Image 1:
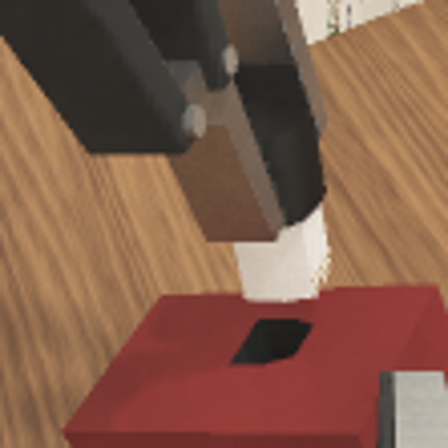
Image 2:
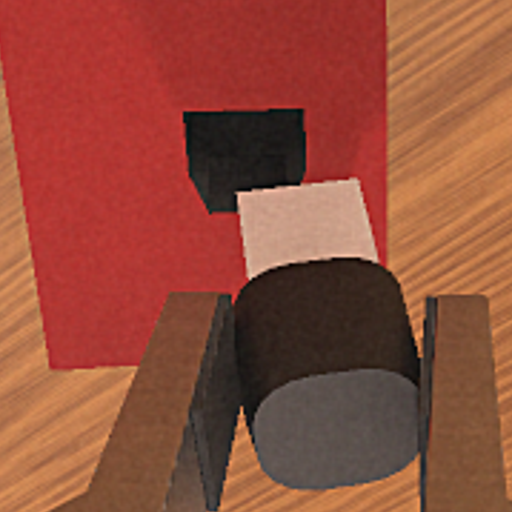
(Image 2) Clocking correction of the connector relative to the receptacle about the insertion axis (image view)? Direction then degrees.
CW 4 deg

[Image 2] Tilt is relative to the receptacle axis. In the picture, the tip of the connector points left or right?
left

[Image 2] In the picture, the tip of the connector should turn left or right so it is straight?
right

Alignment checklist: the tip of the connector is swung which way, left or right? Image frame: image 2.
left

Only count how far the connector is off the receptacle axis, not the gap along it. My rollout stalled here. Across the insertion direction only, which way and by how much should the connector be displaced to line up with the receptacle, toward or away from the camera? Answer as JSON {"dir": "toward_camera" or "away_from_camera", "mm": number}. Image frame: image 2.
{"dir": "toward_camera", "mm": 5.1}

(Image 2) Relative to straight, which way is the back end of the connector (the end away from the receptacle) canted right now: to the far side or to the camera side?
Far side

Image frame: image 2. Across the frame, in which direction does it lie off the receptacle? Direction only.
right
